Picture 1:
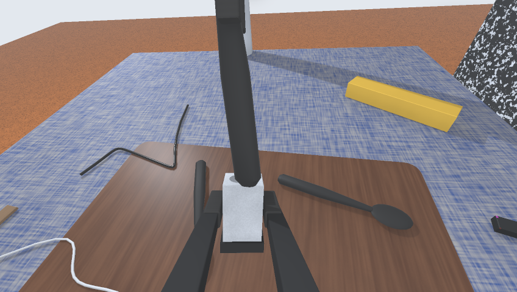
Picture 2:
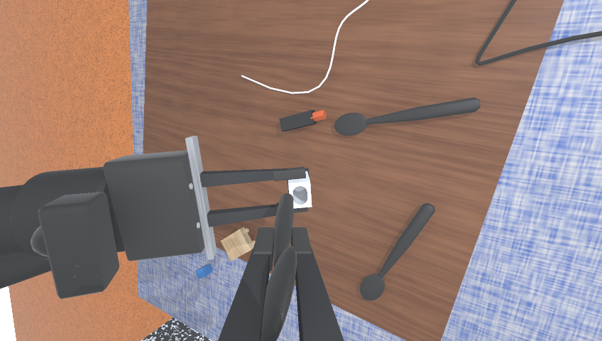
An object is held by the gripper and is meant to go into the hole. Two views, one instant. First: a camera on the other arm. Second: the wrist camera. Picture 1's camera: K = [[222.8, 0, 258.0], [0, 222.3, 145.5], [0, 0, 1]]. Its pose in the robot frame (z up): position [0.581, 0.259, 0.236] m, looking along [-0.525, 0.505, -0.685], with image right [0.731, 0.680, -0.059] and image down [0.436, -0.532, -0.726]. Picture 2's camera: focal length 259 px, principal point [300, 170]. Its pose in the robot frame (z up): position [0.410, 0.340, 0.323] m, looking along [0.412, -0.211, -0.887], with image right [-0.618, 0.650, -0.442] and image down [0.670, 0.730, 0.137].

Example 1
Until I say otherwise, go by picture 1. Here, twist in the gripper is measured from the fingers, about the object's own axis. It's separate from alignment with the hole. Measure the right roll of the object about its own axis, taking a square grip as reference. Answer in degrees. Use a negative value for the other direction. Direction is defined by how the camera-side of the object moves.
-23
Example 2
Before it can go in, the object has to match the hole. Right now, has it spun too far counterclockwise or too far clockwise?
clockwise
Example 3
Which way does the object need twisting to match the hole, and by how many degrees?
Counterclockwise, 29°
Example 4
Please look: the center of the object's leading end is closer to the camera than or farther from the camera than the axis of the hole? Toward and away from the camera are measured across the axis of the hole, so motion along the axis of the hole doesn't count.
Closer
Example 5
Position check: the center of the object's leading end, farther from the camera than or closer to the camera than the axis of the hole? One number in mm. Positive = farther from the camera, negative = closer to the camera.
-12.0
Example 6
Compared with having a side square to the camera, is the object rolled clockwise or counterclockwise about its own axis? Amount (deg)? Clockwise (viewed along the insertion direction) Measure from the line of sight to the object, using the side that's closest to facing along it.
Clockwise, 31 deg
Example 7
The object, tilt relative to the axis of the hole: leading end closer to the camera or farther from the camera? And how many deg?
0 deg
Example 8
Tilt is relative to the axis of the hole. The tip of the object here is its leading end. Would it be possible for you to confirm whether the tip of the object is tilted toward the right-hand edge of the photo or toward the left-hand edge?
It is tilted toward the right-hand edge.
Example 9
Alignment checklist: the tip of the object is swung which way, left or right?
right
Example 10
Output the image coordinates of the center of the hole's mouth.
[243, 178]
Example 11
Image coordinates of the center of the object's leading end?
[248, 184]
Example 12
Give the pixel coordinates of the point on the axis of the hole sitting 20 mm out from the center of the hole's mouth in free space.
[244, 145]
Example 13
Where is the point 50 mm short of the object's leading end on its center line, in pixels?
[236, 88]
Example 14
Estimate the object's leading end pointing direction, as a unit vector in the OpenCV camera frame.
[0.10, 0.96, 0.26]
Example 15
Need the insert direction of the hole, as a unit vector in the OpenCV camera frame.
[-0.04, 0.97, 0.25]
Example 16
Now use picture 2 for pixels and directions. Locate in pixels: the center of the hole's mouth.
[300, 195]
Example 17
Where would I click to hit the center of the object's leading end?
[286, 200]
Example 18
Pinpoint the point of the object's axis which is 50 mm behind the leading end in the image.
[284, 218]
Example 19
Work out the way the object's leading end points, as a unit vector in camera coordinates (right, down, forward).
[-0.04, -0.11, 0.99]
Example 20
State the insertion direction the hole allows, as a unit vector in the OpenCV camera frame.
[-0.05, -0.24, 0.97]
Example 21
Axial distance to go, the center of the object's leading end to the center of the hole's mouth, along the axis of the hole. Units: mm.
1.8 mm
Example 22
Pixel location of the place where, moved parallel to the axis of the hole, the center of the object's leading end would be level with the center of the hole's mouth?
[286, 199]
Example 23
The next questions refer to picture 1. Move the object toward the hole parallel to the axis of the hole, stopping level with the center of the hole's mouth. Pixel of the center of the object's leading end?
[248, 187]
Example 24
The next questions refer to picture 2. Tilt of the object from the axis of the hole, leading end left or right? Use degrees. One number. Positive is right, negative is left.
0
